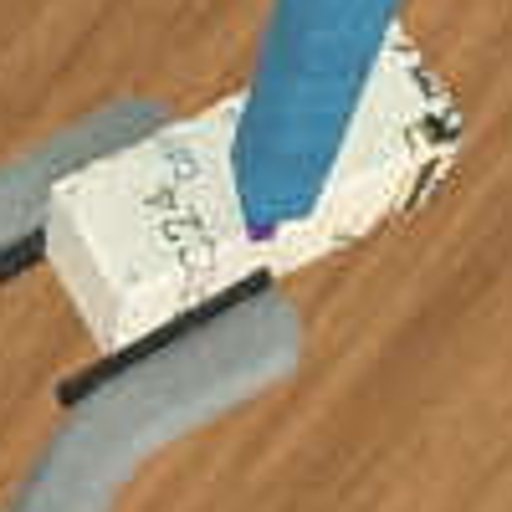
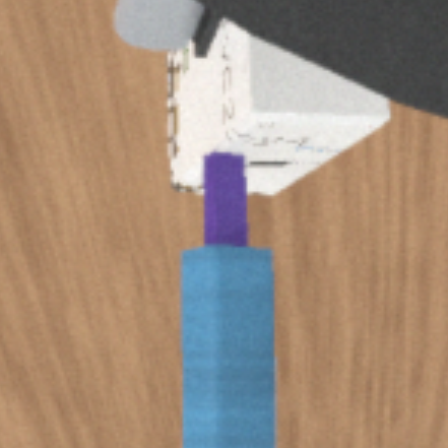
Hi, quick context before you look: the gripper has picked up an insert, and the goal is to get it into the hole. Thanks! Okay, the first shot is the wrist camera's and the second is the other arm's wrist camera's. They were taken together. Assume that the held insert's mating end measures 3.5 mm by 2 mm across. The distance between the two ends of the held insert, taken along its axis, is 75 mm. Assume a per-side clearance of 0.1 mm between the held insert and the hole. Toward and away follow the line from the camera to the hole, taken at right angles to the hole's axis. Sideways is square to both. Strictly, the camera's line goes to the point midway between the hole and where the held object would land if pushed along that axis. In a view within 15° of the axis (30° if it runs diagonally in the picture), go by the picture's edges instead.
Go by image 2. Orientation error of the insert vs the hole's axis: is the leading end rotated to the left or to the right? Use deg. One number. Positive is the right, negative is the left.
0
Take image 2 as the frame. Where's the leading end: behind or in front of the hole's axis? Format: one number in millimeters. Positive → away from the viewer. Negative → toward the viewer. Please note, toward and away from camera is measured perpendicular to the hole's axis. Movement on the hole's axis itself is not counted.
-5.7
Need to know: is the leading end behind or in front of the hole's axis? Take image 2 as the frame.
In front
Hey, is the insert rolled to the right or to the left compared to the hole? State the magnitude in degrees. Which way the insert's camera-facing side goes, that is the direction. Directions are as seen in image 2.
Hard to tell from this view: probably between 2° right and 35° right. I'd look again from closer, or from another side.
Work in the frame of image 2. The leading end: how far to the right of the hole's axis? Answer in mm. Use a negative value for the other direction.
-4.2
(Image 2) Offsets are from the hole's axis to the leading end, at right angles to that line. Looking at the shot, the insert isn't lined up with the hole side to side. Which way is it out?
Left
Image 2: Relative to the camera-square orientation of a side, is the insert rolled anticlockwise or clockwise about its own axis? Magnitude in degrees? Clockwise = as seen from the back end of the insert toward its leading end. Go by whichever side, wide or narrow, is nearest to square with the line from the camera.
Unclear from this view: probably between 51° clockwise and 12° clockwise. I'd look again from closer, or from another side.
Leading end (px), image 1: [256, 223]
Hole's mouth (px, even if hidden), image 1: [267, 150]
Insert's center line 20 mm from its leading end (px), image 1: [292, 122]
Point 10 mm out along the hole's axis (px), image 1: [284, 100]
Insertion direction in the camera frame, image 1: [0.05, 0.32, 0.95]
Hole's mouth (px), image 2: [267, 163]
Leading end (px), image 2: [223, 154]
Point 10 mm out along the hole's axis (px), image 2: [270, 264]
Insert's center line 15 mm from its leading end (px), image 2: [227, 313]
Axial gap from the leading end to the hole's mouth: 0.2 mm
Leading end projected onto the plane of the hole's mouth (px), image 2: [223, 153]
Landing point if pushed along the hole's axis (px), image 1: [256, 224]
